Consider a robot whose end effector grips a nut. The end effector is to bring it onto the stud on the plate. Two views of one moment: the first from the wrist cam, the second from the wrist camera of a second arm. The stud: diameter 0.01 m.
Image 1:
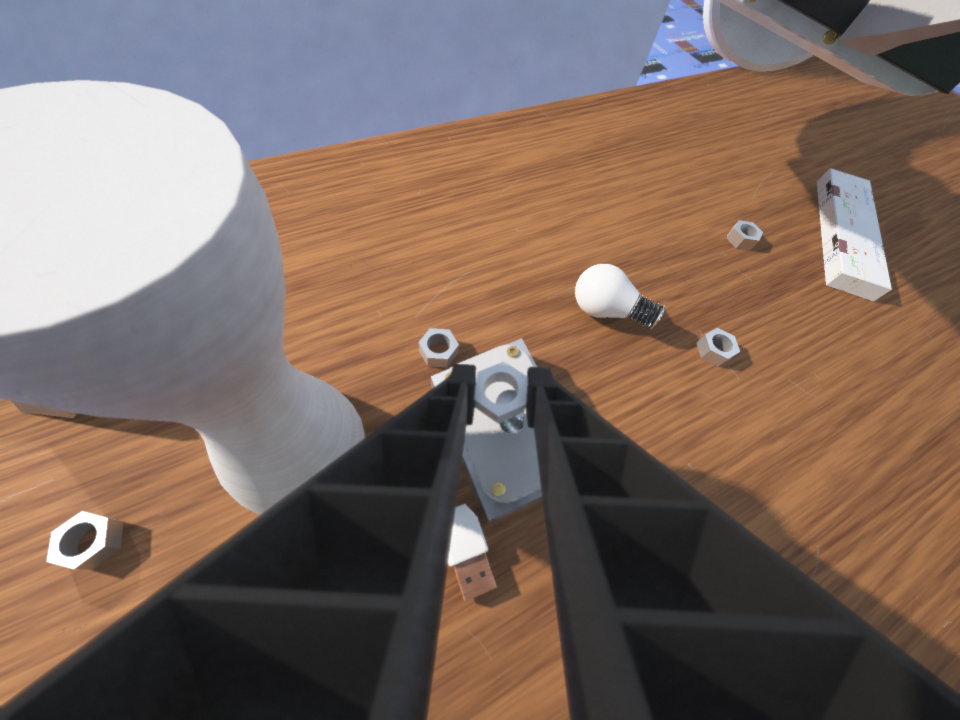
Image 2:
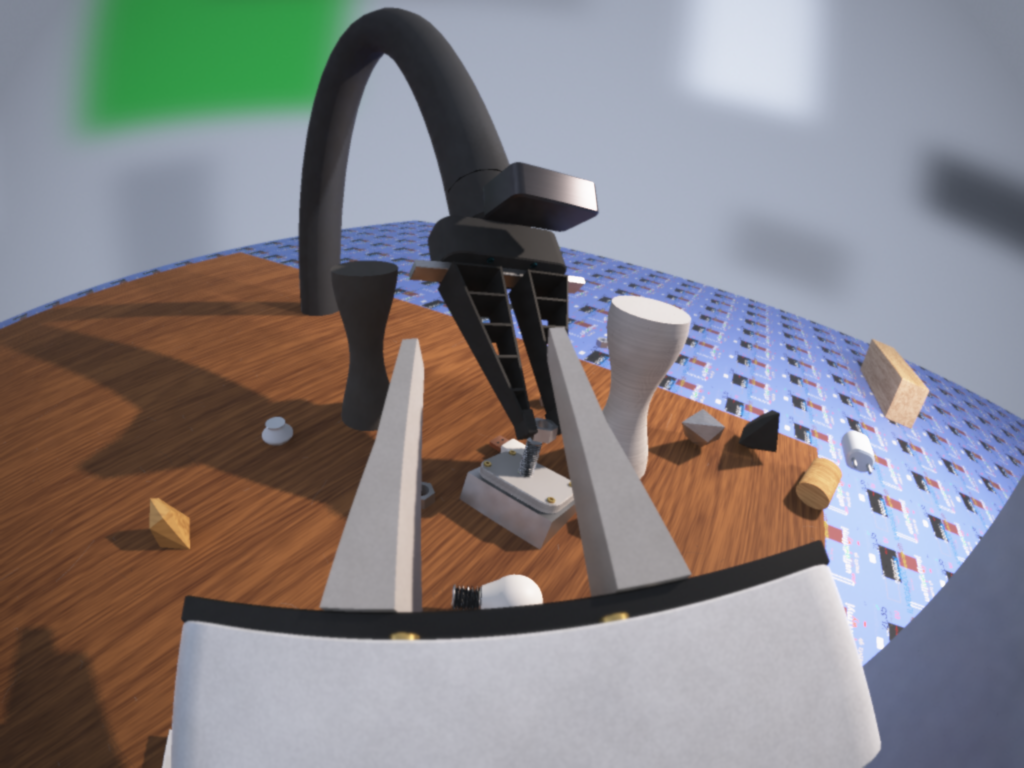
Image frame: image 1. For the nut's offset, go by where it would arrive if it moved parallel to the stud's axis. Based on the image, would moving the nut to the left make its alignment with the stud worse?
Yes
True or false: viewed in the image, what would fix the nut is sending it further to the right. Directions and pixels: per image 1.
True
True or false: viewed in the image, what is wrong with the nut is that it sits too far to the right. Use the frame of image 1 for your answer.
False
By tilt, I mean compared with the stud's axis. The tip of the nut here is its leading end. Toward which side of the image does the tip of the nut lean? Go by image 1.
Left
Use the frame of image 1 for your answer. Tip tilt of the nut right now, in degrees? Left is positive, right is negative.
+4°
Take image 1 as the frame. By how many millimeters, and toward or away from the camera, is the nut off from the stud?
1 mm away from the camera.
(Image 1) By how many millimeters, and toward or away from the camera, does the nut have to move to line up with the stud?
1 mm toward the camera.
